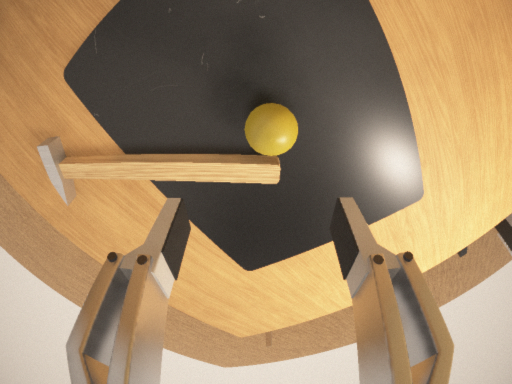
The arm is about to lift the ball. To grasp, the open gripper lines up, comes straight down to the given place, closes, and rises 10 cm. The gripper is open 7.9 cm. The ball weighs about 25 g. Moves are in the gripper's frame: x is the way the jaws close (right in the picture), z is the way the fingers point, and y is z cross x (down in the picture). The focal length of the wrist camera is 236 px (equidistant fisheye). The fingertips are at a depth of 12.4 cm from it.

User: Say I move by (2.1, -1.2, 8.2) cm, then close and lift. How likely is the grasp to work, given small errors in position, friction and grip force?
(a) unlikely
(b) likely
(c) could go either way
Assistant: c

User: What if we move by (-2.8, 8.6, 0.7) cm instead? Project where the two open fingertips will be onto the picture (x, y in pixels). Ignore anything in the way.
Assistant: (180, 283) and (274, 286)

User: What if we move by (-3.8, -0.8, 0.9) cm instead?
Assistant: (131, 192) and (263, 192)

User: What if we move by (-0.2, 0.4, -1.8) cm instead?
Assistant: (177, 244) and (335, 244)

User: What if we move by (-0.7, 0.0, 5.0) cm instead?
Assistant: (195, 166) and (306, 166)
